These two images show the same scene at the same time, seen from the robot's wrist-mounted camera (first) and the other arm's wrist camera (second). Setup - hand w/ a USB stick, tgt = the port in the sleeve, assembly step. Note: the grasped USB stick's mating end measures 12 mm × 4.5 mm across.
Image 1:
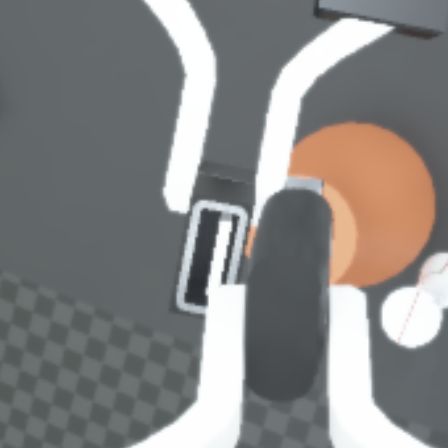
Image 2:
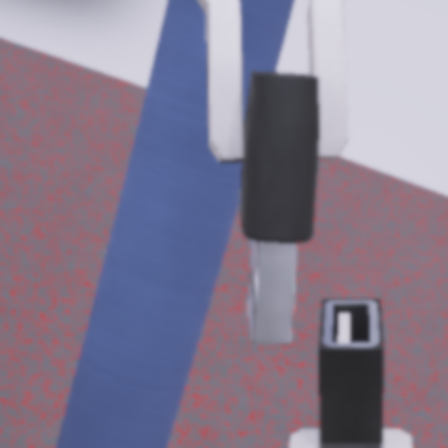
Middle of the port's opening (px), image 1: [211, 259]
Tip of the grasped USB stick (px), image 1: [302, 224]
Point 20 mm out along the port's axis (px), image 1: [203, 306]
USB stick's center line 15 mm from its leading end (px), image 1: [292, 272]
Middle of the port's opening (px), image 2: [351, 322]
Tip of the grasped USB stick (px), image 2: [268, 329]
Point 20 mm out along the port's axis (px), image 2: [351, 167]
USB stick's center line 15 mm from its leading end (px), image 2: [275, 203]
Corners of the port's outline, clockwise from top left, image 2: [333, 303], [369, 303], [371, 343], [331, 343]
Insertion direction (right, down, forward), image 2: [0.00, 0.94, 0.33]
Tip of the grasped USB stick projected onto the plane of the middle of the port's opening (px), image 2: [269, 345]
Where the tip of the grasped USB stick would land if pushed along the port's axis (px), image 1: [301, 220]

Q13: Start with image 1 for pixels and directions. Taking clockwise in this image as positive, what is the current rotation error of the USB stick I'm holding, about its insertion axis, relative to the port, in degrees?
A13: -8°

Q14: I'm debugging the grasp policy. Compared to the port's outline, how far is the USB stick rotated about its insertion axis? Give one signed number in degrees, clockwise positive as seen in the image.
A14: -8°

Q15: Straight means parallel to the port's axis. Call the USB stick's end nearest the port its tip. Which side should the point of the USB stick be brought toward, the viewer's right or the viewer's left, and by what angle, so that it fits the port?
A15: The viewer's left, 5°

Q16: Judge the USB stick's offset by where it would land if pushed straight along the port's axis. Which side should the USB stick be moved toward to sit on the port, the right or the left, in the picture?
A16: left

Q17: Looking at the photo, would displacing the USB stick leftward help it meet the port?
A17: Yes

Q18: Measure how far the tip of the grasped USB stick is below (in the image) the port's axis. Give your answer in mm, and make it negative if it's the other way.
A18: -4.8

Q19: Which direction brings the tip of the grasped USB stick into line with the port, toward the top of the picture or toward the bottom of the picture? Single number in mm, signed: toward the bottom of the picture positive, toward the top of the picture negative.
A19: 4.8

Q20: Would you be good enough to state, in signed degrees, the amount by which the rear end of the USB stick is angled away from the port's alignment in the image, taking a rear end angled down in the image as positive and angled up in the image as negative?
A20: +7°

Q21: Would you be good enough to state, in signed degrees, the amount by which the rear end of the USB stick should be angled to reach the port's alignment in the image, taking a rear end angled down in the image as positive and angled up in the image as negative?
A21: -7°
